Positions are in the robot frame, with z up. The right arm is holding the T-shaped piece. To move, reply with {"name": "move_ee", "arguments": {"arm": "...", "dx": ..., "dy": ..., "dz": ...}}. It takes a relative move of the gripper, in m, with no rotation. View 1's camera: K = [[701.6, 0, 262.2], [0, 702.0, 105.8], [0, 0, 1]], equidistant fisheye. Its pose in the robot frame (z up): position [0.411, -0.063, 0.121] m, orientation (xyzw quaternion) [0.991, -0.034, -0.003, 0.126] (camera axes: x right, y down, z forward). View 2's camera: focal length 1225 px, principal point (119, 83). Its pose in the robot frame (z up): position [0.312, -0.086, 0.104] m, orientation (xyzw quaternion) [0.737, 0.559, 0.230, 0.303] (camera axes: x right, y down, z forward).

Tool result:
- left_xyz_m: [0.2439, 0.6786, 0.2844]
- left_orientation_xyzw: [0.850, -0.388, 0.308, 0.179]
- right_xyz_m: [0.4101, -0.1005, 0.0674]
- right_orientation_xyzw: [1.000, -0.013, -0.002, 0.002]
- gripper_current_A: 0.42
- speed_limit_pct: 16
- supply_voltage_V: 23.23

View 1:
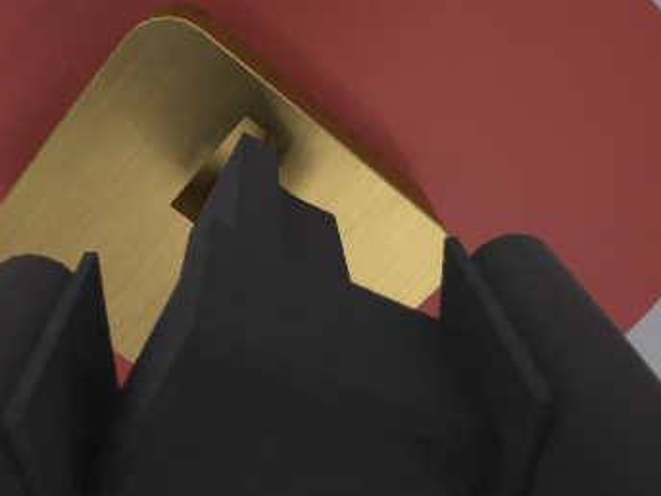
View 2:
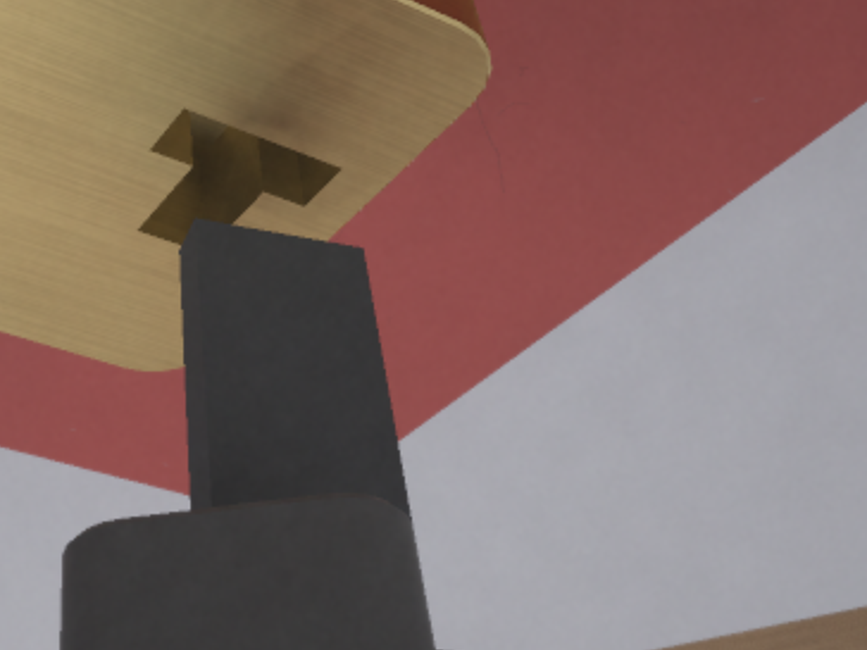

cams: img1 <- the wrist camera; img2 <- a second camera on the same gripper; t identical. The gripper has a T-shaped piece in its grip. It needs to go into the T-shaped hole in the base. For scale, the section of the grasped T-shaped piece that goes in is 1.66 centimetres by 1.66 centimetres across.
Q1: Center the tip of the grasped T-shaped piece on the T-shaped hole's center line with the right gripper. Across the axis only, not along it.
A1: {"name": "move_ee", "arguments": {"arm": "right", "dx": -0.0024, "dy": -0.0023, "dz": 0.0000}}
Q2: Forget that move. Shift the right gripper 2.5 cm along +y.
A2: {"name": "move_ee", "arguments": {"arm": "right", "dx": 0.0000, "dy": 0.0250, "dz": 0.0000}}
